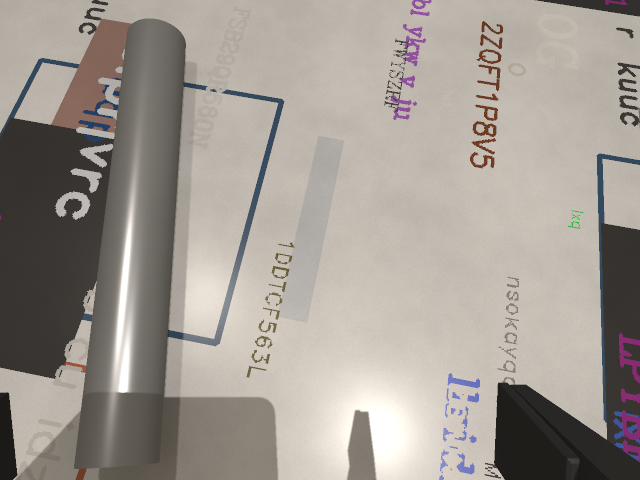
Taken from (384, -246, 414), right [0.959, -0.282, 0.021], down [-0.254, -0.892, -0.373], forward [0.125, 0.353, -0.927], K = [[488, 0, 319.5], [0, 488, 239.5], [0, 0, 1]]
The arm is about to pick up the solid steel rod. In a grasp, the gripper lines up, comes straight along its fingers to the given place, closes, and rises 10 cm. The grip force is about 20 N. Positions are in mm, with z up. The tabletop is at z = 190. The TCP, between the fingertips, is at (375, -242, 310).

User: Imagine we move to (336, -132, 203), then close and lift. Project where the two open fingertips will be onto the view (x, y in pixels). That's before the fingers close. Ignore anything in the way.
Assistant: (40, 218) and (244, 216)

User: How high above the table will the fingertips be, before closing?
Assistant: 13 mm

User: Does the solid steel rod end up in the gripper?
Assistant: Yes.

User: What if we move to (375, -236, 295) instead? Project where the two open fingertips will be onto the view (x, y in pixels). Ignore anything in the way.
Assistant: (50, 405) and (460, 397)

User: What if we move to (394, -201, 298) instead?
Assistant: (108, 242) and (480, 237)
